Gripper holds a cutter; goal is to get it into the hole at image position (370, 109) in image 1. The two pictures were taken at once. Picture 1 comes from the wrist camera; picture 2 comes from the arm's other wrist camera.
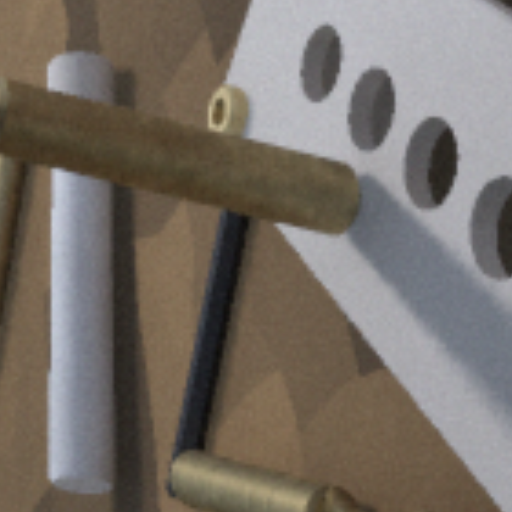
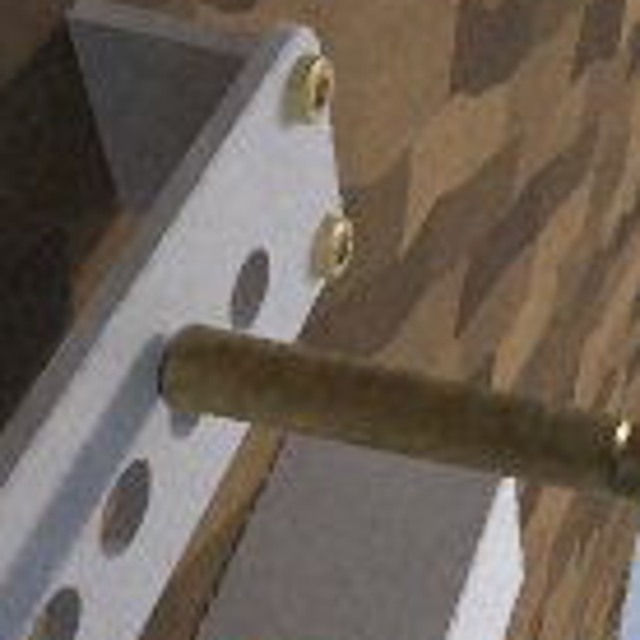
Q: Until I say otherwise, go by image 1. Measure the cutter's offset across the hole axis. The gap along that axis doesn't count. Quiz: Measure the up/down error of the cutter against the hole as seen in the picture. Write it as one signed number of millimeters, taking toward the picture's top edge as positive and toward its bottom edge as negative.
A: -9.1 mm
